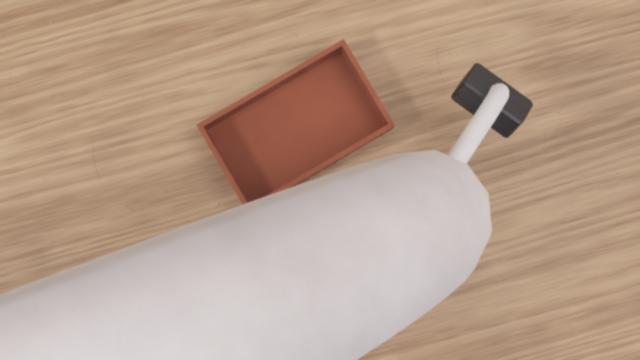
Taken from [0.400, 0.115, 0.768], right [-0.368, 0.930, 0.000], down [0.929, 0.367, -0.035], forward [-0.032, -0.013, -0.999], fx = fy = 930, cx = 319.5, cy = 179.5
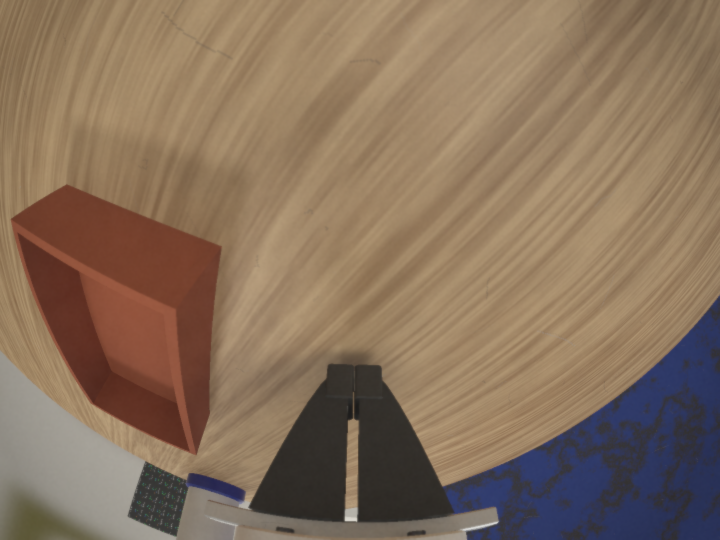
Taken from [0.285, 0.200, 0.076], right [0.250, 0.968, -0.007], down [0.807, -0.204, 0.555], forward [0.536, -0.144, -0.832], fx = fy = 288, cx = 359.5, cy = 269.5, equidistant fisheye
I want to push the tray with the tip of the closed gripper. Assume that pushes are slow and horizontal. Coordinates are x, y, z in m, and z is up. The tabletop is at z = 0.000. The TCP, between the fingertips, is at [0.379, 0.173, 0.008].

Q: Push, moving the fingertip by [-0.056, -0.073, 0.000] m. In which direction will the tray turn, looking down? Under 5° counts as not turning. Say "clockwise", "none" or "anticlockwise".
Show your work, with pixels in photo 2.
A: The push goes from [354, 377] to [142, 303].
In photo 2, it goes mostly left.
The center of mass is at [131, 346]. Projected to the push's height, it's at [133, 342].
The push's line passes above the center of mass.
Pushing left, above the center of mass, turns it counterclockwise.
Answer: anticlockwise

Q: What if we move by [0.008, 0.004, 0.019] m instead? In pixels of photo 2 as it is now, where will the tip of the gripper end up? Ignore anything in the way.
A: [369, 426]

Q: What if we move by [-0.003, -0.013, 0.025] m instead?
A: [314, 431]

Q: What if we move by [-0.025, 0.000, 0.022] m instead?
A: [330, 391]
